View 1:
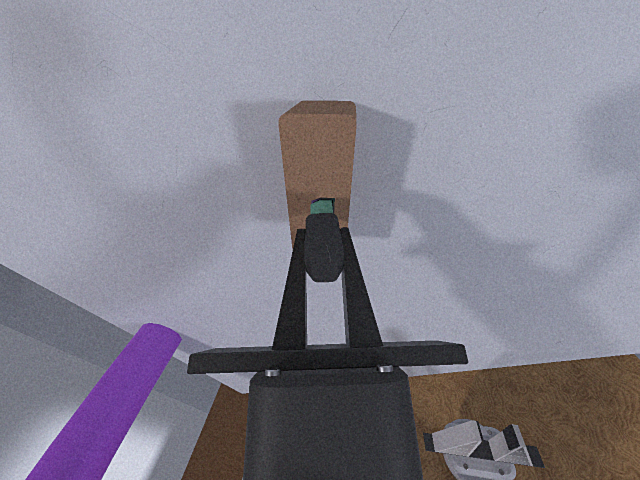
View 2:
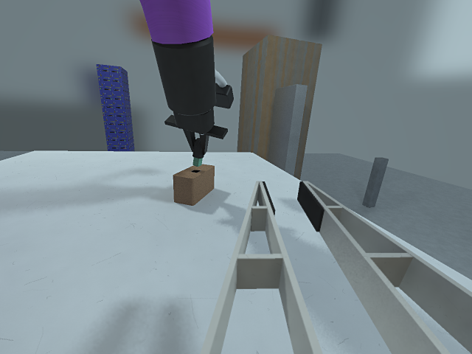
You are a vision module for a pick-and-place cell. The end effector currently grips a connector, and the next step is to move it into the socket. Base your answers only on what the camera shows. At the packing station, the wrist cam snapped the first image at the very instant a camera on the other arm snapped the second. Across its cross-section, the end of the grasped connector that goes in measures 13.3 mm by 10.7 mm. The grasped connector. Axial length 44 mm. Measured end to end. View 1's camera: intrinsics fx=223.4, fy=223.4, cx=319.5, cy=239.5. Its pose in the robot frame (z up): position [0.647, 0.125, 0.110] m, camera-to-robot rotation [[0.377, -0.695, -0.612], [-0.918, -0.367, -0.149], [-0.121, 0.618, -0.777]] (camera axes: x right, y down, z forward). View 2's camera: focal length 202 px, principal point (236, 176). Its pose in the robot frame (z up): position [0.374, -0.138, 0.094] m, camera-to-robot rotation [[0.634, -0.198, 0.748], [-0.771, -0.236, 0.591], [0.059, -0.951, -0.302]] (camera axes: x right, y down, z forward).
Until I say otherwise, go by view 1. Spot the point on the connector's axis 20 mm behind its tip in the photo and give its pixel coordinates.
(322, 234)
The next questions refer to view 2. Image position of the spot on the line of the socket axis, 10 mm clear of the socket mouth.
(195, 165)
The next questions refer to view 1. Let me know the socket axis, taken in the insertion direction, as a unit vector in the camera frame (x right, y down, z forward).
[0.12, -0.62, 0.78]
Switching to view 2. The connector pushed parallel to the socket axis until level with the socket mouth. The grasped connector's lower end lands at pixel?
(196, 170)
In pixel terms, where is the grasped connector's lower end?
(196, 165)
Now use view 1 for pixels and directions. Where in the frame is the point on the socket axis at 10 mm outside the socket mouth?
(320, 219)
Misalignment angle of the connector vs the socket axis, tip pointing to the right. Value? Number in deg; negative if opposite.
-8.3
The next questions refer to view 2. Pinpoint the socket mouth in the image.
(195, 171)
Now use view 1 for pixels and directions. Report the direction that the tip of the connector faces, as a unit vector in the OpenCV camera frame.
[-0.03, -0.62, 0.79]
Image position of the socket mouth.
(322, 209)
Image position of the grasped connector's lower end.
(321, 211)
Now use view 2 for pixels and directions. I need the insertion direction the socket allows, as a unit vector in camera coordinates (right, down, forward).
[-0.06, 0.95, 0.30]
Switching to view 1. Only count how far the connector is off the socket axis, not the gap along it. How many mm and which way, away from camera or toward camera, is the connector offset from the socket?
4.3 mm toward the camera.
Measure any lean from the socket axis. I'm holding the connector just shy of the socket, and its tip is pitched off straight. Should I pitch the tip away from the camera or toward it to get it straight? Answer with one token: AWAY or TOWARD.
TOWARD
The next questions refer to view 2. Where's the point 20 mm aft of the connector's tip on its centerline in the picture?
(198, 153)
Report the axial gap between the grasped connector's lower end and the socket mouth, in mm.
9.2
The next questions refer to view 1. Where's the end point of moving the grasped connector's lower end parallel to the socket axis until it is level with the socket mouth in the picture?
(323, 203)
